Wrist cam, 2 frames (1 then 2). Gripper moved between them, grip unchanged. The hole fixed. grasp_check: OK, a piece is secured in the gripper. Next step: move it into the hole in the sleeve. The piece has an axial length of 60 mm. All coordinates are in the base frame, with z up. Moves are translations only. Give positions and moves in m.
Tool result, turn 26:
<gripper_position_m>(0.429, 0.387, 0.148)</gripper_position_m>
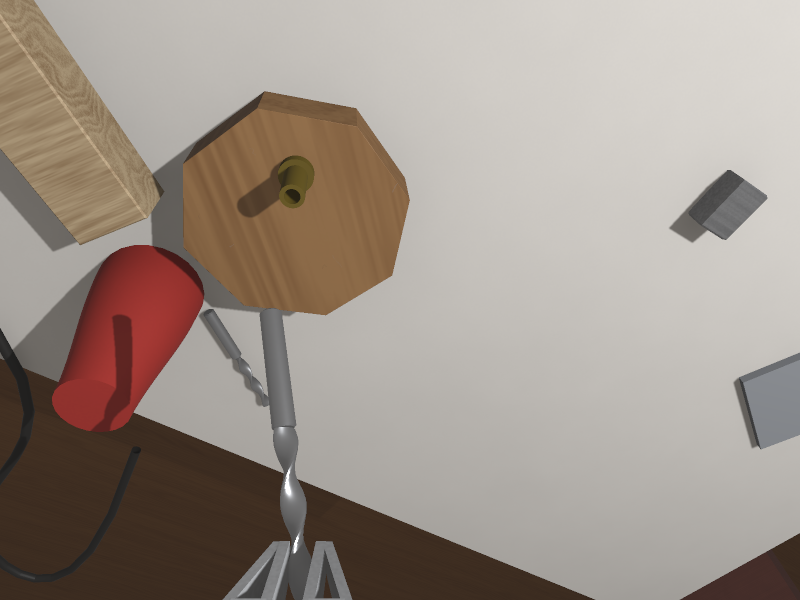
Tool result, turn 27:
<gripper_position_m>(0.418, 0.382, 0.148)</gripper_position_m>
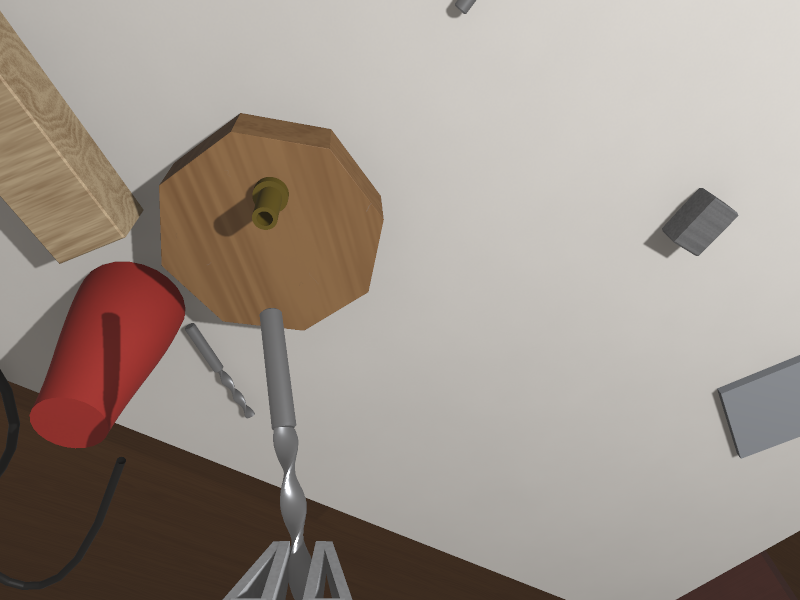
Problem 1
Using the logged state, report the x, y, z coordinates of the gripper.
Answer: (0.418, 0.382, 0.148)
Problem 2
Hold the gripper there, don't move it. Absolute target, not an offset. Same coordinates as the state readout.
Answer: (0.418, 0.382, 0.148)
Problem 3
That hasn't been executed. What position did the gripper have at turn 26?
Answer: (0.429, 0.387, 0.148)
